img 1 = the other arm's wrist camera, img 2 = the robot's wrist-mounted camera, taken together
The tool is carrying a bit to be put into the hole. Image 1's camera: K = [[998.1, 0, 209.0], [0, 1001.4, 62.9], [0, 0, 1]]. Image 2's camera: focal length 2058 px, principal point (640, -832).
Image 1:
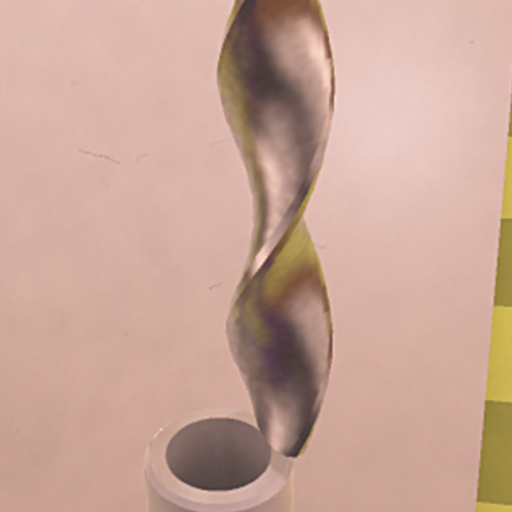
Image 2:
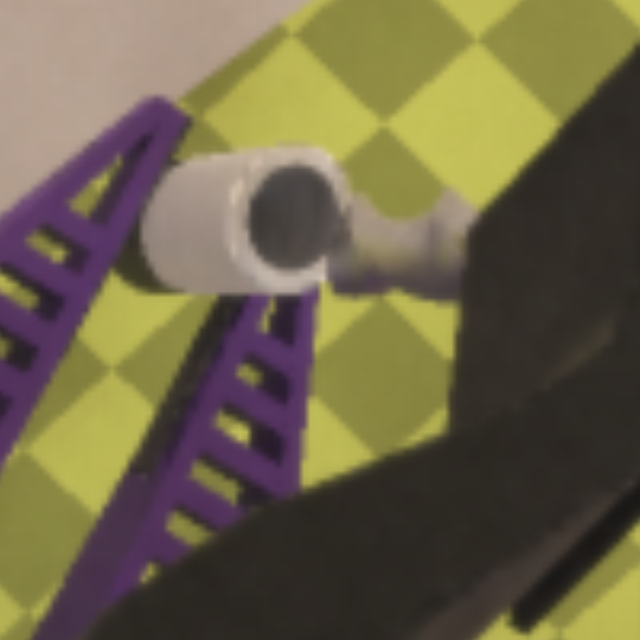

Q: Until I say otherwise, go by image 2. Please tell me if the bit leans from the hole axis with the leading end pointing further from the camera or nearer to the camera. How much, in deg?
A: Further, 1 degree
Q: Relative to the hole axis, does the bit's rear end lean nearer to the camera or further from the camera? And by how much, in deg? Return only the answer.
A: Nearer, 1 degree
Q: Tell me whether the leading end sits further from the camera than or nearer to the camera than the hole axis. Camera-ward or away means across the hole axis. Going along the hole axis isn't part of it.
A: Further
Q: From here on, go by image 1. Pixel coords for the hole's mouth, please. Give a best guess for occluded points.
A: (218, 452)
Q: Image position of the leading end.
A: (280, 422)
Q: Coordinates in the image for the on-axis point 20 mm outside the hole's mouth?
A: (211, 194)
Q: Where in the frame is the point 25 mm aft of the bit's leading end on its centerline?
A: (275, 85)
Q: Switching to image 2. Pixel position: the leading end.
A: (350, 245)
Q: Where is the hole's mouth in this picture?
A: (293, 217)
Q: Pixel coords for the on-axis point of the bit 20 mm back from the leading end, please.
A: (453, 244)
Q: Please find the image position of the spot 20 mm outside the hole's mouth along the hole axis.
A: (393, 210)
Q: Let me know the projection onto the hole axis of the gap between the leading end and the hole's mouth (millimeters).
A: 2.3 mm
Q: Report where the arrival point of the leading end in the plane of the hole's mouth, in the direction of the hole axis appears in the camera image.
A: (339, 245)
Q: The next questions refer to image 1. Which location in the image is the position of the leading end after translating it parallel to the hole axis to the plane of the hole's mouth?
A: (280, 449)
